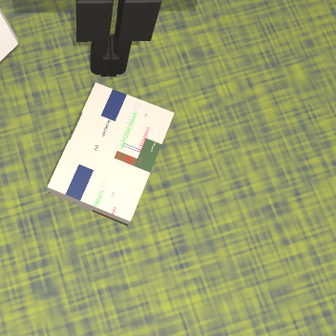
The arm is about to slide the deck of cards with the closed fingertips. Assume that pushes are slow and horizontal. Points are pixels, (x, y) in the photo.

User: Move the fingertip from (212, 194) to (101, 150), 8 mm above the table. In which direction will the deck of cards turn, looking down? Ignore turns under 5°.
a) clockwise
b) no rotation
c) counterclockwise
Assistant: b
